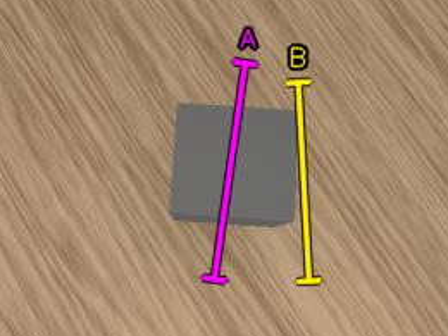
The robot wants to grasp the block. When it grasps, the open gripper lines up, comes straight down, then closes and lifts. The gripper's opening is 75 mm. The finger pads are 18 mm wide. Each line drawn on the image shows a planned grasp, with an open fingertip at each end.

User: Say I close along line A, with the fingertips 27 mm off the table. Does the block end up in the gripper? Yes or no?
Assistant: Yes
